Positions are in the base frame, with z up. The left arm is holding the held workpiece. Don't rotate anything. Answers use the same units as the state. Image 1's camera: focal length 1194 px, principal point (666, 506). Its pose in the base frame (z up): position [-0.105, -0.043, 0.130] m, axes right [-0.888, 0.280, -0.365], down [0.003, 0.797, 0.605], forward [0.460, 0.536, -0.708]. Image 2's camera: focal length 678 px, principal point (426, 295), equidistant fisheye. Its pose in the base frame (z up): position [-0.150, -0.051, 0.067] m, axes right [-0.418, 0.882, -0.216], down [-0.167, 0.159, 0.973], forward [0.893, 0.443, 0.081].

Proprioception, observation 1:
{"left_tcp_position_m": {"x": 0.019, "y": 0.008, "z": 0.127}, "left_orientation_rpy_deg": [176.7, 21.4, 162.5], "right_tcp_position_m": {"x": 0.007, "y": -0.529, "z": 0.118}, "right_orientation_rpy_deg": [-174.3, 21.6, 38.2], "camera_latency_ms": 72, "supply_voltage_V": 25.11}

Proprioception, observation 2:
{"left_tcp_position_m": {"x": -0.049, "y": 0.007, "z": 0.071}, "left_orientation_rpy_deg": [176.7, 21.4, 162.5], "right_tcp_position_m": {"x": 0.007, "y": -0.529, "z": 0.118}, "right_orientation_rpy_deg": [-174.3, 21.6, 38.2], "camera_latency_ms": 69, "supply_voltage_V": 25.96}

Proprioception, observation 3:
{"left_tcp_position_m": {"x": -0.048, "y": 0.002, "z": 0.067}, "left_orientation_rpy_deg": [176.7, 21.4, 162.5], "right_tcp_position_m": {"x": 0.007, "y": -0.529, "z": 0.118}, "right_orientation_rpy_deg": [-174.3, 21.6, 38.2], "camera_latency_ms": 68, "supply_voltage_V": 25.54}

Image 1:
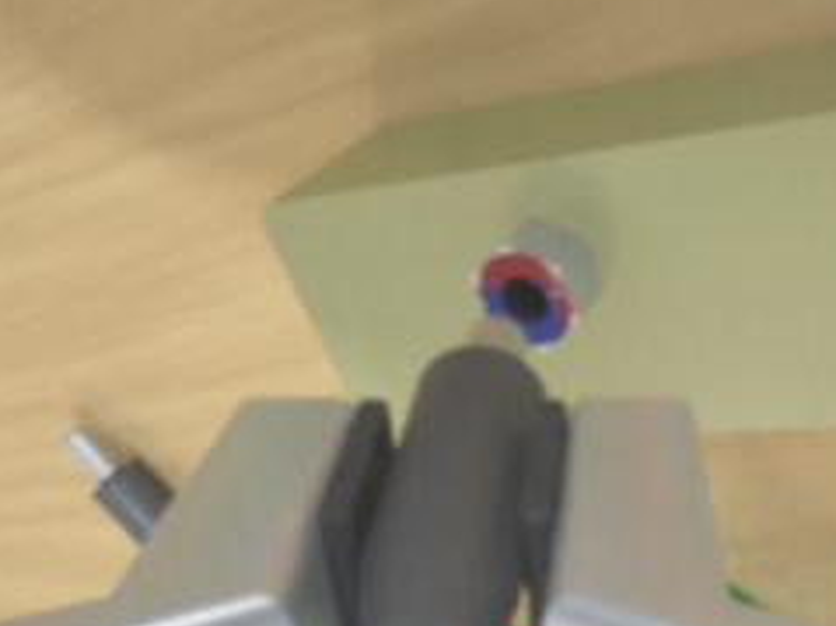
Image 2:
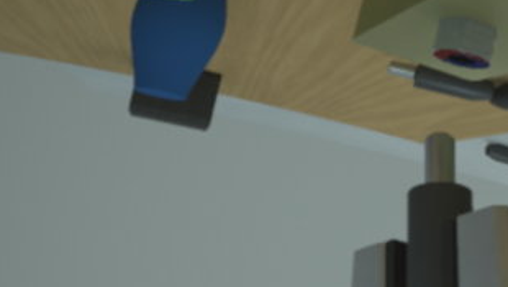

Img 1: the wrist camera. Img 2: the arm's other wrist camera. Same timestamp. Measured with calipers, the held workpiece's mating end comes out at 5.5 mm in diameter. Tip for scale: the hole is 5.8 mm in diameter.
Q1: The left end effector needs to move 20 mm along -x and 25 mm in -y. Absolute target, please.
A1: {"x": -0.068, "y": -0.023, "z": 0.067}
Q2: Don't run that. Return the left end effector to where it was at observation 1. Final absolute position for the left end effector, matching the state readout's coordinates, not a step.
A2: {"x": 0.019, "y": 0.008, "z": 0.127}
